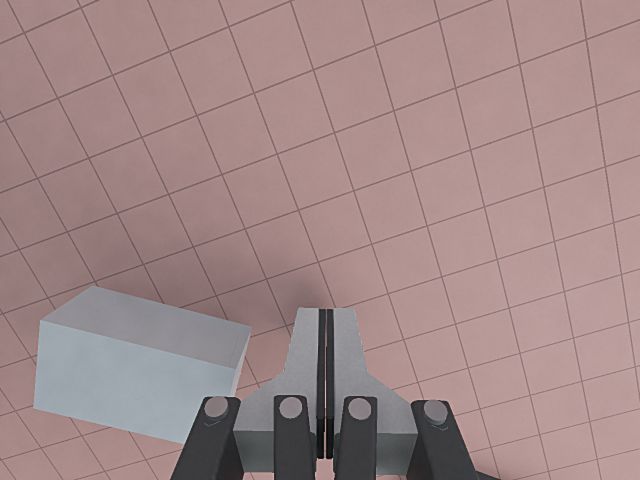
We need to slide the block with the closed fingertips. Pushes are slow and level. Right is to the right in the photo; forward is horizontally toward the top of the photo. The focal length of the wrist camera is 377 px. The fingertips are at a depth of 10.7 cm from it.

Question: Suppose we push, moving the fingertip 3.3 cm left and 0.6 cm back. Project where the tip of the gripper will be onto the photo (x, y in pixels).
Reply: [212, 348]

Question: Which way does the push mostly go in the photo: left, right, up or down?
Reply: left

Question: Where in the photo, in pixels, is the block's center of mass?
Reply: [150, 364]

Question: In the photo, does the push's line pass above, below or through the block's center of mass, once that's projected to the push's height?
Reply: Through it

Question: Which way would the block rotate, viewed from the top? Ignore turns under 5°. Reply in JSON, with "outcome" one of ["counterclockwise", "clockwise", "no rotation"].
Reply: {"outcome": "no rotation"}

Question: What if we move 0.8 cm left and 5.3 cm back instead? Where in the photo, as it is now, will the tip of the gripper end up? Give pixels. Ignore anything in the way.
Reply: [299, 476]

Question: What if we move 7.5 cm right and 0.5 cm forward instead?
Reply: [595, 318]

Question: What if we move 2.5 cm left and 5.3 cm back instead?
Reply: [247, 474]
